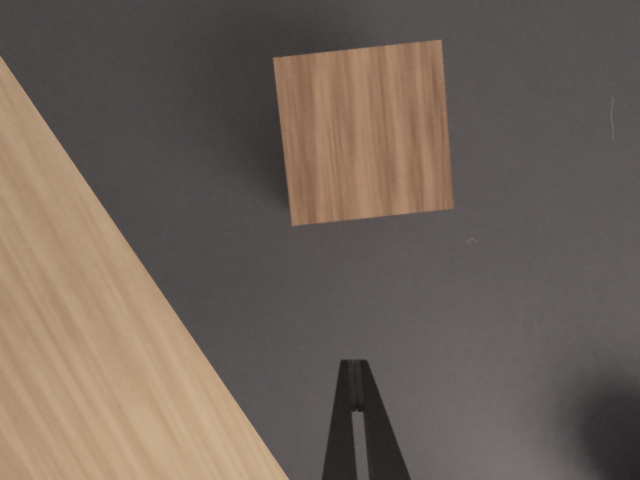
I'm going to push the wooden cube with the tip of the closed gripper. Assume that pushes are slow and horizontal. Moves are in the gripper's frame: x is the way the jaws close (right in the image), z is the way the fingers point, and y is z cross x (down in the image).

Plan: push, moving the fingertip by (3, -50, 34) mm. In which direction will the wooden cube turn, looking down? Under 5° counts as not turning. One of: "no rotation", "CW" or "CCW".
no rotation

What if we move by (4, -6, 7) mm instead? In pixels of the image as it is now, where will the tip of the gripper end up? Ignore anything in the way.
(364, 333)

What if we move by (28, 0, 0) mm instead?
(441, 362)
